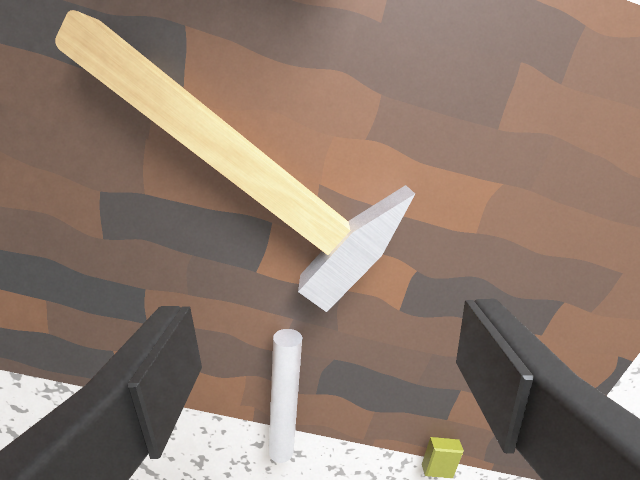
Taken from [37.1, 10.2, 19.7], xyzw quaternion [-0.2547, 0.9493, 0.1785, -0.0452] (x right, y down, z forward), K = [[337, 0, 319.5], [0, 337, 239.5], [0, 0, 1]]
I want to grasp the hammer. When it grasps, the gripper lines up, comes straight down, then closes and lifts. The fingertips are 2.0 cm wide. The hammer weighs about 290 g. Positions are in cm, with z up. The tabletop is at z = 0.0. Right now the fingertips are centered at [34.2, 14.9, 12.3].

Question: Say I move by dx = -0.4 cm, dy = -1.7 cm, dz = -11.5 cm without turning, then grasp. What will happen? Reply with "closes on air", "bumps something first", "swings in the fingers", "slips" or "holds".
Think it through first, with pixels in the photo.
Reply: Open fingertips: [284, 191] and [406, 188]
Their height above the table: 0.8 cm
Way in: a finger hits the hammer at [413, 194].
Answer: bumps something first
